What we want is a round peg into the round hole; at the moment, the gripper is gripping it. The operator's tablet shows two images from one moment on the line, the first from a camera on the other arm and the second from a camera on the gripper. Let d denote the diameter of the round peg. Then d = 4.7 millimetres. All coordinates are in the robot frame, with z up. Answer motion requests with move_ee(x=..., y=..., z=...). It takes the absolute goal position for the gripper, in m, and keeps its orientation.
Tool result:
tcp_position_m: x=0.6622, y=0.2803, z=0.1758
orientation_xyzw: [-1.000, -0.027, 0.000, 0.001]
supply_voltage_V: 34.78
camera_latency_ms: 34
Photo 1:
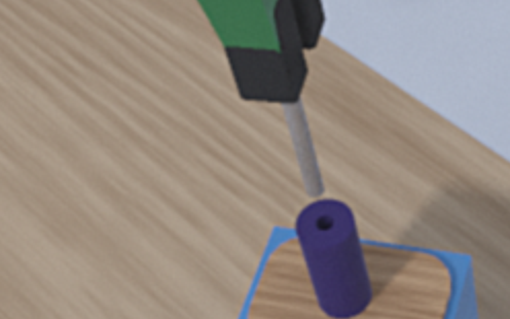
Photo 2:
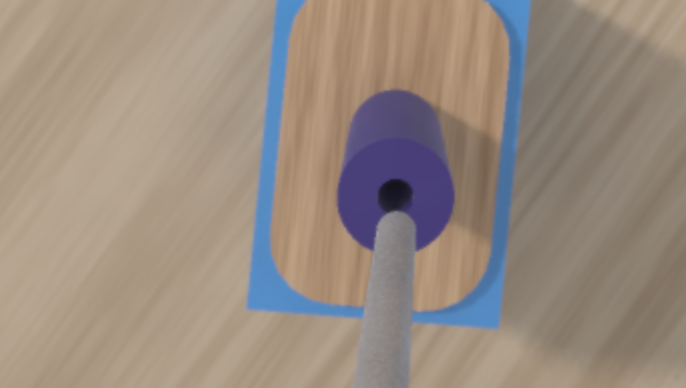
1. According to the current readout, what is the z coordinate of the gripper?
0.1758 m
